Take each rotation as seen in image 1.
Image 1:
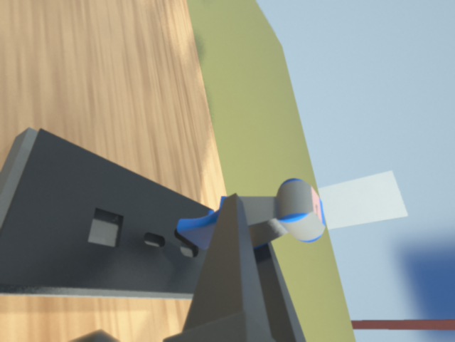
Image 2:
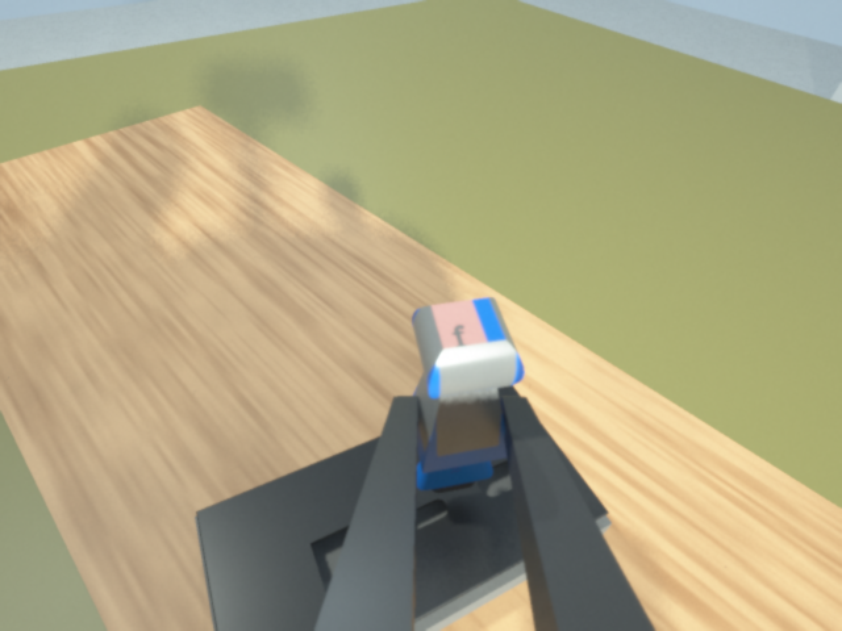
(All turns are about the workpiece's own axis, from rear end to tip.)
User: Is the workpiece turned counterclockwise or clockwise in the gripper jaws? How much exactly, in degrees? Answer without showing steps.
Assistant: 11.3 degrees counterclockwise

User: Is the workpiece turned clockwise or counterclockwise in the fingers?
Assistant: Counterclockwise
